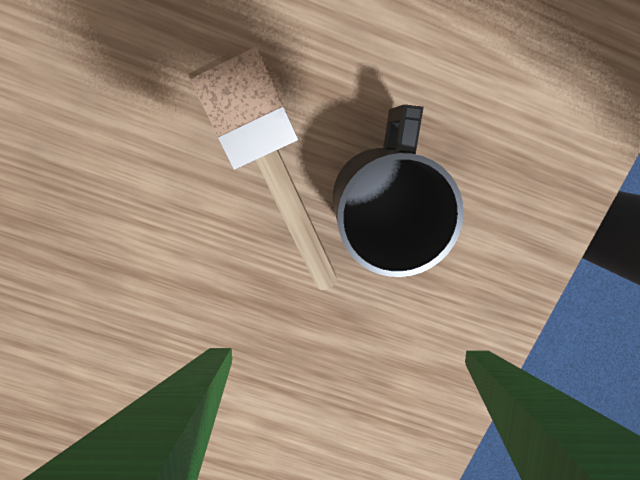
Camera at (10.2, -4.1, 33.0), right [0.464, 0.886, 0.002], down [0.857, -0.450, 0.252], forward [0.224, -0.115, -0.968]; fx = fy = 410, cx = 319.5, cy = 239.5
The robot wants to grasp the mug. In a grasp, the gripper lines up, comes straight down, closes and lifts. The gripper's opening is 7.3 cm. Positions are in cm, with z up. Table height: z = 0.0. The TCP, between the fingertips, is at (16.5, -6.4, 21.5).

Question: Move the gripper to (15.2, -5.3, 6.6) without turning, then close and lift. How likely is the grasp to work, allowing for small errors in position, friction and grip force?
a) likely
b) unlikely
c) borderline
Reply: a

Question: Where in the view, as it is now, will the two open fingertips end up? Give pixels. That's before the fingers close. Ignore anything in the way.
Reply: (282, 211) and (393, 212)

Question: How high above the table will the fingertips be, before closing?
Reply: 6.6 cm

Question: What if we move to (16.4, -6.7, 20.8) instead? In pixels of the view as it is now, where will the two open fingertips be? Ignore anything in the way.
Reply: (225, 343) and (447, 345)

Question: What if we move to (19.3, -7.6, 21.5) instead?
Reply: (243, 436) and (463, 438)

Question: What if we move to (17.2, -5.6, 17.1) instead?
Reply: (277, 303) and (452, 304)

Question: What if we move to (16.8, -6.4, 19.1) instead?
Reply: (249, 326) and (446, 328)

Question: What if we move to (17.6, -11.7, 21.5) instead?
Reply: (108, 445) and (328, 447)

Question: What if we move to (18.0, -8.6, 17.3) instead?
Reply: (223, 351) and (395, 353)

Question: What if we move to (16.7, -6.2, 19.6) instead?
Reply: (249, 327) and (453, 329)
